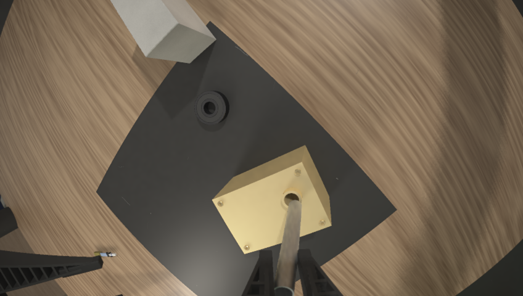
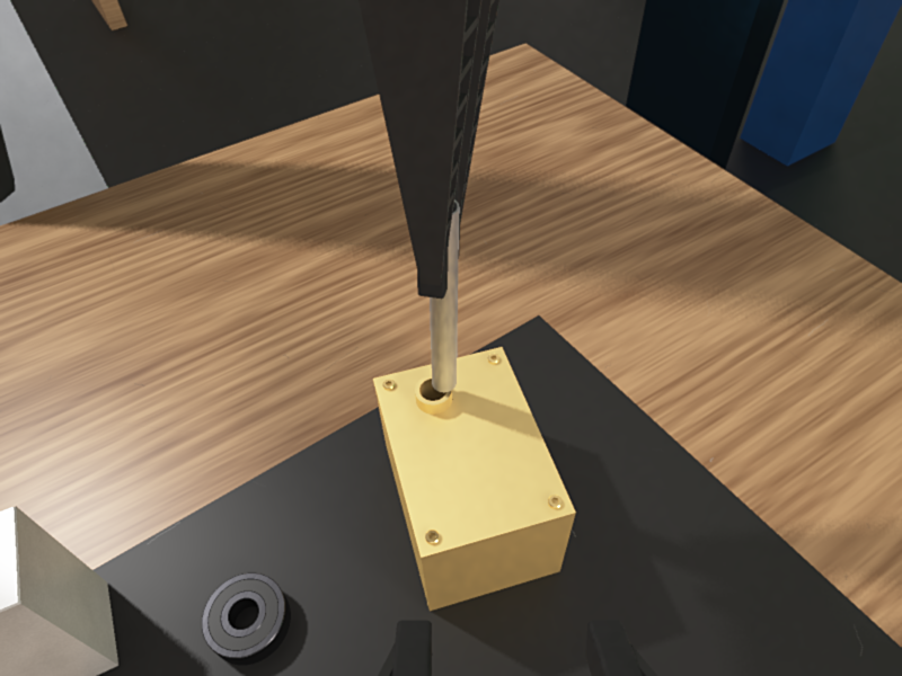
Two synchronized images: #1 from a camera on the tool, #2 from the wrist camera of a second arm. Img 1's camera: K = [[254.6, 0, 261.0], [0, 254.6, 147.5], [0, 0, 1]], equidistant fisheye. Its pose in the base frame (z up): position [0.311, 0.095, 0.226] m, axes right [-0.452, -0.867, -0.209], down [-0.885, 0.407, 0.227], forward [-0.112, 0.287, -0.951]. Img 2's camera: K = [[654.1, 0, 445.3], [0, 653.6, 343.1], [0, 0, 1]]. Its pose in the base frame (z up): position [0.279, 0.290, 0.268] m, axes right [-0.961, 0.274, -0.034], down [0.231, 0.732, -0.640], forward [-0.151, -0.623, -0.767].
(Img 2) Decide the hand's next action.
Shift the grasped straw 4.4 mm to the left and 1.8 mm nearer to the camera. Then slide it straight in.
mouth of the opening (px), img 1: [291, 200]
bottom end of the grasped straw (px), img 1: [295, 206]
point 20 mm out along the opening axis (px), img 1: [288, 213]
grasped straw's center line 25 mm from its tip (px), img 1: [292, 224]
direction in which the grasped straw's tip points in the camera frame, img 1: [0.18, -0.25, 0.95]
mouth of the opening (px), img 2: [433, 389]
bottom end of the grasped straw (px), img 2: [444, 382]
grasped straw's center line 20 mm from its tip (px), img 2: [443, 348]
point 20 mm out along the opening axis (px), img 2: [430, 357]
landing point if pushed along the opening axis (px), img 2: [444, 385]
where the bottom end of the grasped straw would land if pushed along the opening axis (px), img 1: [295, 205]
